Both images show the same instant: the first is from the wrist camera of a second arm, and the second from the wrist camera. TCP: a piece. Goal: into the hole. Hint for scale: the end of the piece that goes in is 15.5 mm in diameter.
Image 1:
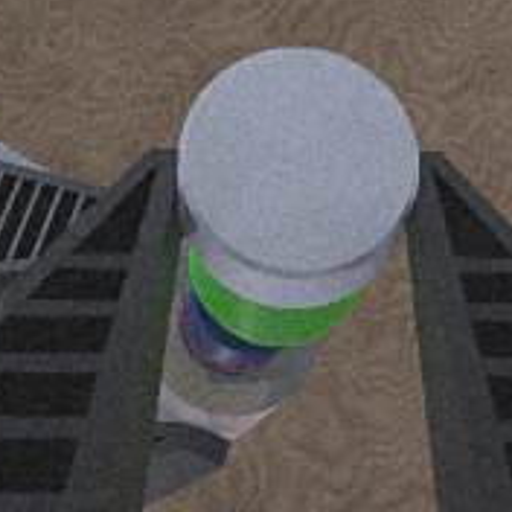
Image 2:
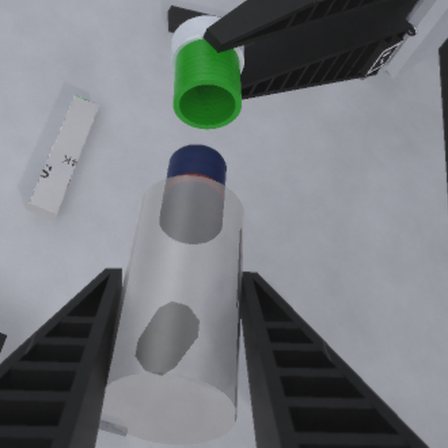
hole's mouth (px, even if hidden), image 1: (279, 253)
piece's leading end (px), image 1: (252, 292)
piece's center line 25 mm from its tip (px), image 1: (228, 324)
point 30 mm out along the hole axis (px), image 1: (263, 327)
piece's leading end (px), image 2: (197, 165)
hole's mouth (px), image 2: (207, 105)
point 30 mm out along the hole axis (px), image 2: (207, 184)
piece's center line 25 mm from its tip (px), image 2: (189, 235)
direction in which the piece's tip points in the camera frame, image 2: [0.08, -0.62, 0.78]
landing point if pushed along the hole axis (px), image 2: (198, 99)
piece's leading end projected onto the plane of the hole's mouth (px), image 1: (264, 224)
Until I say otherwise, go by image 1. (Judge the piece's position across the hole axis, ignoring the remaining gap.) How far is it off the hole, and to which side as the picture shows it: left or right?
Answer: 2.2 mm to the left
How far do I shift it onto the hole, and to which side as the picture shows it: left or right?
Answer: 2.2 mm to the right
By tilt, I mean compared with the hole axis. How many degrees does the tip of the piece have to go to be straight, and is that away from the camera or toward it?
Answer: 5°, away from the camera
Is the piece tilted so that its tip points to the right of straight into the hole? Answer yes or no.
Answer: yes
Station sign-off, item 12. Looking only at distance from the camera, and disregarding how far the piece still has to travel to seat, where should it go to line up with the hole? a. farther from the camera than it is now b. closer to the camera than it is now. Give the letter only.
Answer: b
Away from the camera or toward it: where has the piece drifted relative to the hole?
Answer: Away from it
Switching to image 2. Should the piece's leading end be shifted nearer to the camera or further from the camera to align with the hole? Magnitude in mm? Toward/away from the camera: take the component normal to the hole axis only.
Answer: 2.6 mm further
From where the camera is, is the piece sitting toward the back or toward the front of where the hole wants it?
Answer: front
